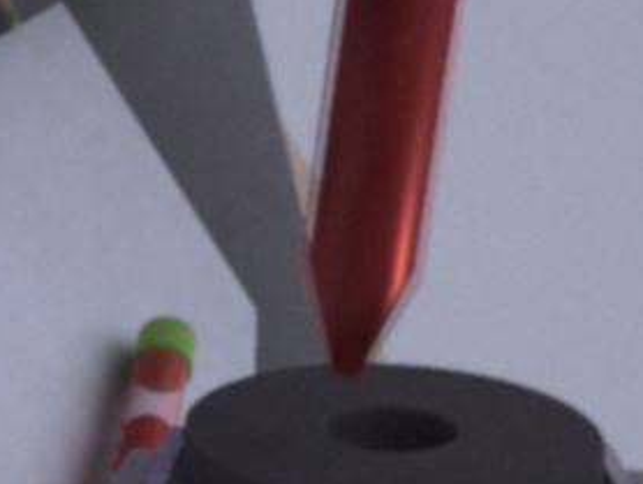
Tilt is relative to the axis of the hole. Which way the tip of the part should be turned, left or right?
It should be turned to the right.
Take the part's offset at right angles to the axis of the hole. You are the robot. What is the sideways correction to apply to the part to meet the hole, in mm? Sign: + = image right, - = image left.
+5.3 mm
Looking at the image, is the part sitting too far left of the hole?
Yes
